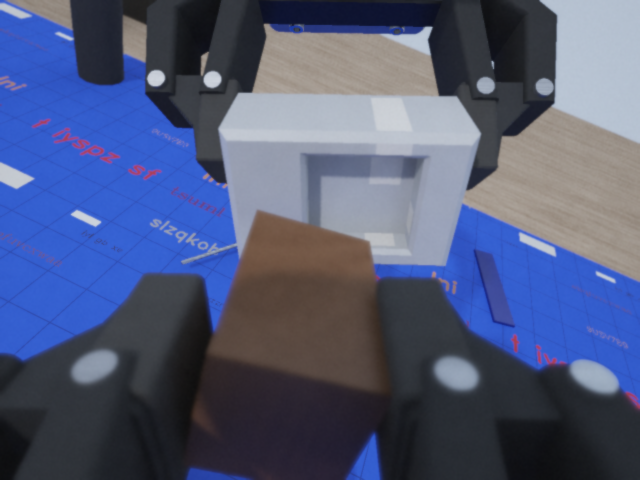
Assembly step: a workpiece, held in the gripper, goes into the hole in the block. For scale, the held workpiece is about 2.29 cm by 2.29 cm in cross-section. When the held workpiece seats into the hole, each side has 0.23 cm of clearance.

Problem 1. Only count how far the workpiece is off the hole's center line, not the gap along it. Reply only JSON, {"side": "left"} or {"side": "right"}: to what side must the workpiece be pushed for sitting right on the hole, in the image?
{"side": "right"}
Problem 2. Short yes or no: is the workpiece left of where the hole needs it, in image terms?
Yes
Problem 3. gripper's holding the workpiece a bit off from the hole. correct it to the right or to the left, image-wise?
to the right
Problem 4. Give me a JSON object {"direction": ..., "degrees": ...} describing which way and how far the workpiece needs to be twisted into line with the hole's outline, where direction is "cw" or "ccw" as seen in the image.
{"direction": "ccw", "degrees": 17}
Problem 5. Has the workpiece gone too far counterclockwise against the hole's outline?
No
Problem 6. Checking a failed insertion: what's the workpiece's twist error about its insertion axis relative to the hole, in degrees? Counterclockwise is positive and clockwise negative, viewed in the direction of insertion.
-17°
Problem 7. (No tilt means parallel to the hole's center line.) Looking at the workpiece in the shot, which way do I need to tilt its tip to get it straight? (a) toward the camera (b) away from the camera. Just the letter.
a
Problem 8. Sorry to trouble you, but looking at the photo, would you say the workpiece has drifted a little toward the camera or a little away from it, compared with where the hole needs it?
away
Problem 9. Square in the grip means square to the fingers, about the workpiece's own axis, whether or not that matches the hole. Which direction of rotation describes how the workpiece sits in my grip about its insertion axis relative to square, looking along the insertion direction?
Clockwise
